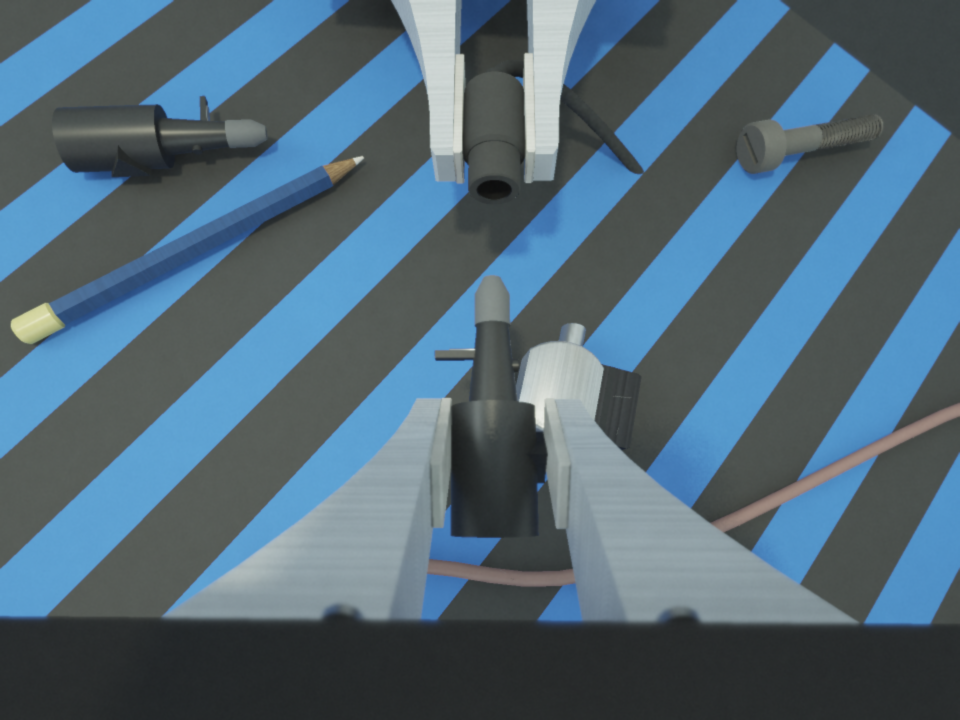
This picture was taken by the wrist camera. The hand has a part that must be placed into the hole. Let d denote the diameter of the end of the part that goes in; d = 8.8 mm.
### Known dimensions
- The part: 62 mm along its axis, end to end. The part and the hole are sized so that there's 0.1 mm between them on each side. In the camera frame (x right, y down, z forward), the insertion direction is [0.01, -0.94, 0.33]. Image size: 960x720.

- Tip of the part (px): x=491, y=278
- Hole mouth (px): x=494, y=190
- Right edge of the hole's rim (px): x=511, y=190
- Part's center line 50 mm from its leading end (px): x=494, y=481
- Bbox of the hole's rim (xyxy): [477, 180, 511, 200]
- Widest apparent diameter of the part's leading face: 18 px
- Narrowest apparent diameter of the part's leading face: 6 px
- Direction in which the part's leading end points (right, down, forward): [-0.01, -0.97, 0.22]
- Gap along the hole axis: 27.3 mm
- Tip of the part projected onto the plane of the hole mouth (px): x=491, y=185
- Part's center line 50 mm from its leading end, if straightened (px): x=491, y=479
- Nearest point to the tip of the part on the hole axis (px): x=494, y=282

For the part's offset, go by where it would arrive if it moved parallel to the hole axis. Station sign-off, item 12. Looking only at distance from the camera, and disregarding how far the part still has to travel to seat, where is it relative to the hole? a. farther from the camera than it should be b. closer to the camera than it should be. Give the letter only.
b

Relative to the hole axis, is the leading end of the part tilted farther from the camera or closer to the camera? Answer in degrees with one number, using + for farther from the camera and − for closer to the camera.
-6

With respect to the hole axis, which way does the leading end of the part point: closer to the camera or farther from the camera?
Closer

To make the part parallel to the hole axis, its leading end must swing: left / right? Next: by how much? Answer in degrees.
Right, 1 deg

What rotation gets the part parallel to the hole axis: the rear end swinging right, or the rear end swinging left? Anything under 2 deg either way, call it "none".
none
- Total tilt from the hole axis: 6 deg
